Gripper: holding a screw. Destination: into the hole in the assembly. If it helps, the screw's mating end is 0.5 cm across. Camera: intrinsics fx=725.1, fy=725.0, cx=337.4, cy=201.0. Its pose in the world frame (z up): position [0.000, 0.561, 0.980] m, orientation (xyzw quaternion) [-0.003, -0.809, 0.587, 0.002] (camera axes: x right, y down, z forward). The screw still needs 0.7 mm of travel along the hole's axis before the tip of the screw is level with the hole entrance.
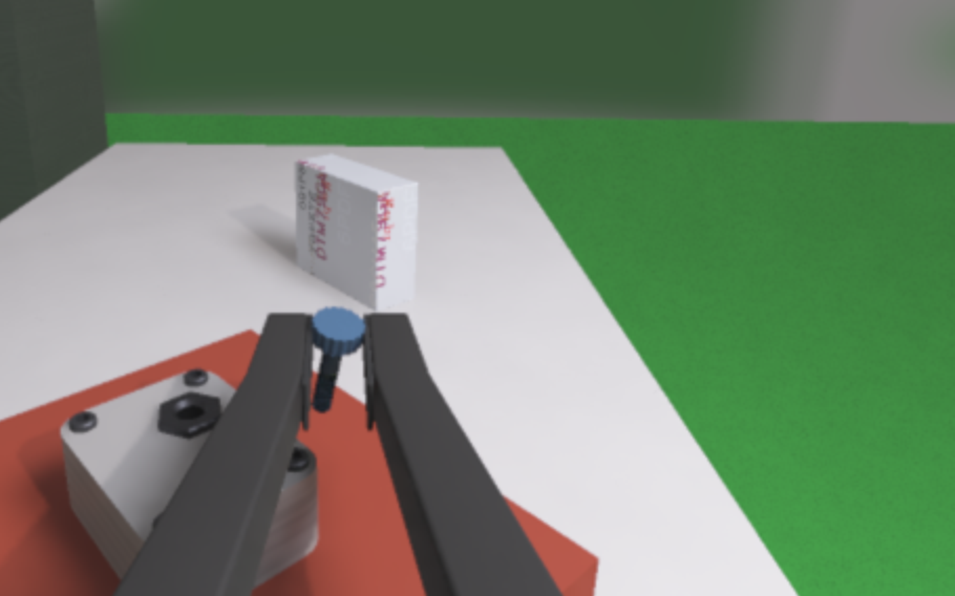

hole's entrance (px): (189, 409)
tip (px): (321, 406)
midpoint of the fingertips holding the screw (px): (337, 333)
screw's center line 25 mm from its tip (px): (338, 325)
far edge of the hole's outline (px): (190, 401)
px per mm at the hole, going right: 4.3
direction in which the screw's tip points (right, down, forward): [-0.17, 0.86, 0.49]
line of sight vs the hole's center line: 57 deg
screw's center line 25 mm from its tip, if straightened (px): (320, 311)
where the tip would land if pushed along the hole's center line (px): (321, 408)
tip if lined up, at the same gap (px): (189, 406)
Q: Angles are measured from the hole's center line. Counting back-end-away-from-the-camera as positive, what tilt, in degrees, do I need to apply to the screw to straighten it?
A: 13 degrees
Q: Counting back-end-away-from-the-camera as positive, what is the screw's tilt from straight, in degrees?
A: -13 degrees
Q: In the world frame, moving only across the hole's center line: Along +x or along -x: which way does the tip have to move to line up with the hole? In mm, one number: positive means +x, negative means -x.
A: 31
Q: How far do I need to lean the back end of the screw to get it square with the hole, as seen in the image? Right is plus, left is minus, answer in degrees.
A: -8°
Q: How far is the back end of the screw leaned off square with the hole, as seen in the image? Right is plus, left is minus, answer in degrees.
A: 8°
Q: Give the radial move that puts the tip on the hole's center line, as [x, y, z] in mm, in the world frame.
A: [31.4, 0.0, 0.0]
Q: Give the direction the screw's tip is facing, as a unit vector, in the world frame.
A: [0.17, -0.20, -0.97]
